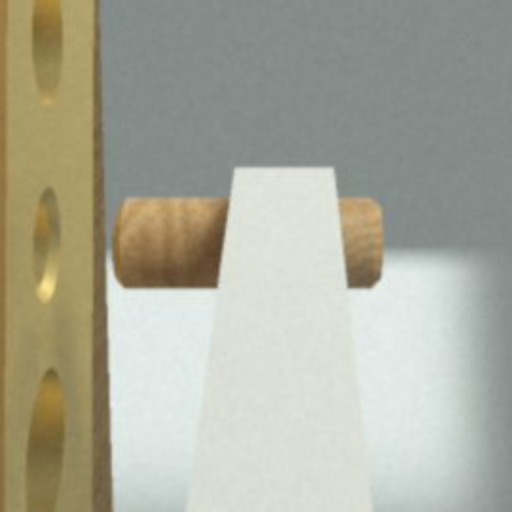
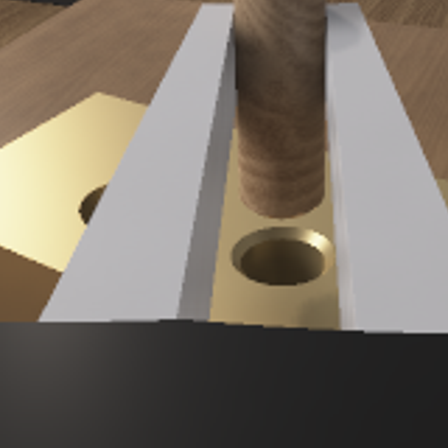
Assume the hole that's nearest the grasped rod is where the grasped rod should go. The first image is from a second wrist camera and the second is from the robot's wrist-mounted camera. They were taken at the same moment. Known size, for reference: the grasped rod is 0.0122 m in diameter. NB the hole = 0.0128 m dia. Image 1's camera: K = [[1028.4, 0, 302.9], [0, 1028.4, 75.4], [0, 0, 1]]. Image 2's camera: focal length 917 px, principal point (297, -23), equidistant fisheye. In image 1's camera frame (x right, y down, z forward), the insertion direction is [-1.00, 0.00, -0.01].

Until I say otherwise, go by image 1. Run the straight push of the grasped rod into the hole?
Yes. It's lined up and straight, so slide it straight in.
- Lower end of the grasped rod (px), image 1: (118, 243)
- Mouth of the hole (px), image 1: (47, 244)
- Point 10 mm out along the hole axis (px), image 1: (121, 243)
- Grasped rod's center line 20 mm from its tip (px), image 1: (265, 243)
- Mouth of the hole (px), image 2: (283, 254)
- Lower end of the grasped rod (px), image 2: (282, 200)
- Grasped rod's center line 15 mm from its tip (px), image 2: (280, 107)
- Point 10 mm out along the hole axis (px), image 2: (282, 198)
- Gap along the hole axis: 9.6 mm
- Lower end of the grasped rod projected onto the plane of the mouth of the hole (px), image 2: (283, 254)
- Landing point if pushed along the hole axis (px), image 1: (47, 243)
